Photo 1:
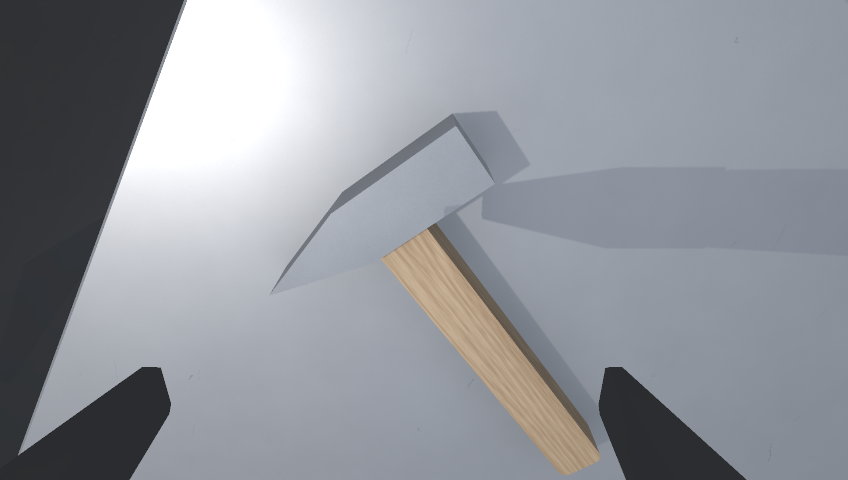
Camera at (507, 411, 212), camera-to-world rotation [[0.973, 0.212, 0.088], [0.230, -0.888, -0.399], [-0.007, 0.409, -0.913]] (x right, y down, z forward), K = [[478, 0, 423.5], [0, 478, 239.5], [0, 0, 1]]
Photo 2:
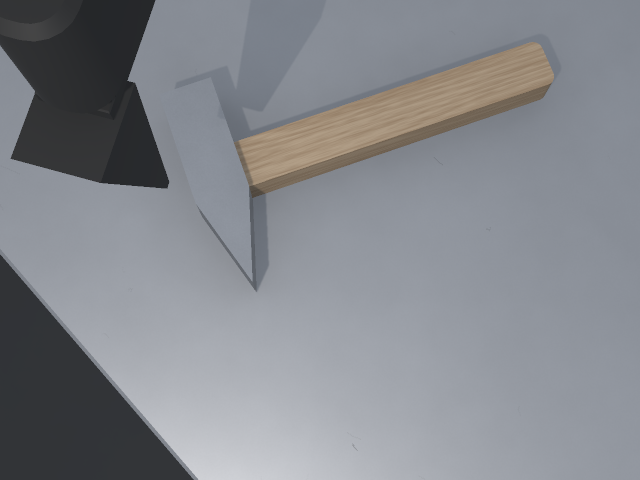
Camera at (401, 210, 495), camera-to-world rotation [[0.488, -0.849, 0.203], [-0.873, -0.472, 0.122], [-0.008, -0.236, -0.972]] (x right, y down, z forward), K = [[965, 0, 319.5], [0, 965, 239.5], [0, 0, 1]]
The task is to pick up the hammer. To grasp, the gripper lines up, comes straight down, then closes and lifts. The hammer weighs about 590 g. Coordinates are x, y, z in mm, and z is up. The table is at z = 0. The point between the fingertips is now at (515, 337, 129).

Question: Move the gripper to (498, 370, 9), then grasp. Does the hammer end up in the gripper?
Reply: No

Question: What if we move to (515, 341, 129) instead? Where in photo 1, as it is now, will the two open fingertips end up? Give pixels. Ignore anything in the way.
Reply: (166, 374) and (607, 374)

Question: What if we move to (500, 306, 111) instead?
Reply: (141, 419) and (488, 420)

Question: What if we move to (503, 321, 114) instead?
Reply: (148, 384) and (518, 384)

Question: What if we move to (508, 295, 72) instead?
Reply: (223, 364) and (488, 364)

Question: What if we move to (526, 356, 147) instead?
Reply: (184, 388) and (742, 389)

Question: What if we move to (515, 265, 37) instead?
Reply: (263, 369) and (475, 369)

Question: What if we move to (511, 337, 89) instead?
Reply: (220, 292) and (545, 291)

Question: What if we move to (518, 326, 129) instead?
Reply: (181, 426) and (598, 426)
